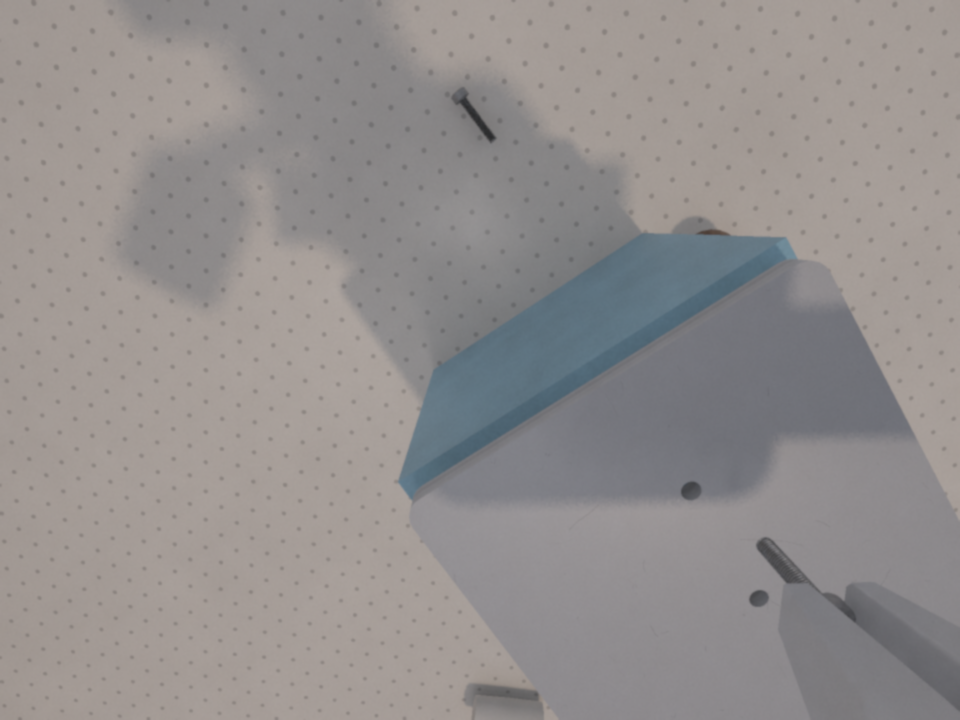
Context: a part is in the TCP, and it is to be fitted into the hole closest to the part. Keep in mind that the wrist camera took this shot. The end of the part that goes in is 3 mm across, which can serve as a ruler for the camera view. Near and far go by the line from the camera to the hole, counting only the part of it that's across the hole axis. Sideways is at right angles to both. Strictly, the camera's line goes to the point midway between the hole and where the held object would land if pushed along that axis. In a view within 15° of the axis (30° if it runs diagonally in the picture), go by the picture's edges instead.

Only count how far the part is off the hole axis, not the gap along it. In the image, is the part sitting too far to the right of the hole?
Yes
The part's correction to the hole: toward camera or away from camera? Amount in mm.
Toward camera, 8.0 mm.
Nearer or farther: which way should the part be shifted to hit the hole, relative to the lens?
Nearer
